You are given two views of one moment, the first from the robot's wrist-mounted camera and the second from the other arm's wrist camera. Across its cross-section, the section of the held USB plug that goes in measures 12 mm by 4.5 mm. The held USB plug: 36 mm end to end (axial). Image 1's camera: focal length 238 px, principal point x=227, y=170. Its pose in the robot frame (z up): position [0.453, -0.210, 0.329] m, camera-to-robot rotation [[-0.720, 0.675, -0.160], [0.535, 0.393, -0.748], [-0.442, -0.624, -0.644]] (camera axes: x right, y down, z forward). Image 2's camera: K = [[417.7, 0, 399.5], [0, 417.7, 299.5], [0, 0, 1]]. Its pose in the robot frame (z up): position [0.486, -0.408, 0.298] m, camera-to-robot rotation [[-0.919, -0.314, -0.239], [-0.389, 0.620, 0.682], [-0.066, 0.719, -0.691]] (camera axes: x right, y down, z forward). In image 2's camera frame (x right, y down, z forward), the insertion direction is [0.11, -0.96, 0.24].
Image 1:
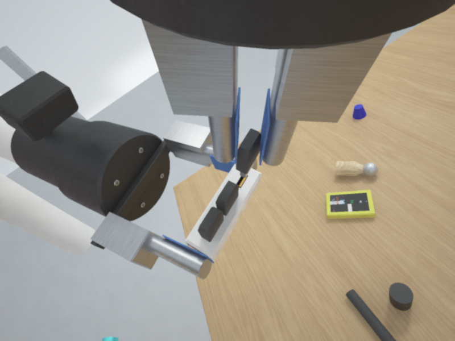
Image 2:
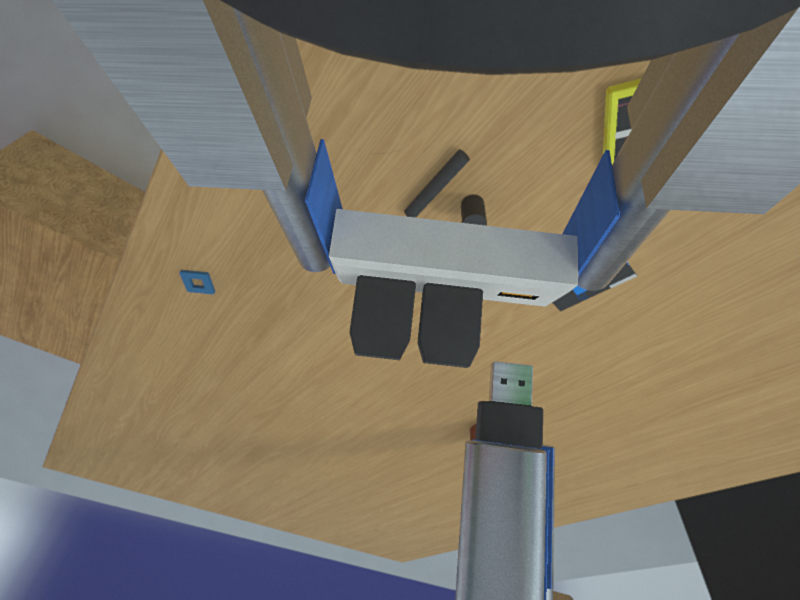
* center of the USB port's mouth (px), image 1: x=241, y=180
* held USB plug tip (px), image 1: x=246, y=169
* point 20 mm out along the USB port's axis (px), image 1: x=242, y=168
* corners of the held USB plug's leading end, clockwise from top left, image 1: x=247, y=161, x=253, y=164, x=245, y=178, x=239, y=175
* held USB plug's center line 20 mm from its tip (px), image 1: x=248, y=154
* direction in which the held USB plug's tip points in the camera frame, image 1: [0.03, 0.45, 0.89]
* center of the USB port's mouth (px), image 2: x=517, y=296
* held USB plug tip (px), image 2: x=511, y=364
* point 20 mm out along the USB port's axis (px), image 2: x=515, y=359
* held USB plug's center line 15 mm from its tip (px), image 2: x=509, y=414
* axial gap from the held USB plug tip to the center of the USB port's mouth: 21.0 mm
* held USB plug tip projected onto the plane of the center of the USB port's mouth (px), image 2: x=514, y=298
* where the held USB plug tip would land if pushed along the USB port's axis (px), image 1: x=245, y=182

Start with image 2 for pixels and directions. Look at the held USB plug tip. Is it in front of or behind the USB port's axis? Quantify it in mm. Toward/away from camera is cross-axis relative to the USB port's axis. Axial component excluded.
2.9 mm behind

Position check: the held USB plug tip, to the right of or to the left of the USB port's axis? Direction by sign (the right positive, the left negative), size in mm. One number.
-1.0

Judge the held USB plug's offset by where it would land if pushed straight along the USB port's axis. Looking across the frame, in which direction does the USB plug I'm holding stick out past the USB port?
To the left.

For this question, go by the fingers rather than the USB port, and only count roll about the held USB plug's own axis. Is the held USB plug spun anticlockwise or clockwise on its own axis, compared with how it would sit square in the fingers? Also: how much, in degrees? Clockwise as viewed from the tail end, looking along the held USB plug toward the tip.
24 deg clockwise

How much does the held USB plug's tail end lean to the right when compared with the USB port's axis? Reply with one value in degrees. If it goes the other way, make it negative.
0

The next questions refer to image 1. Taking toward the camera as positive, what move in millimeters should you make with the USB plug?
-1.4 mm

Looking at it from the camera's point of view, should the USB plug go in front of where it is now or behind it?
behind
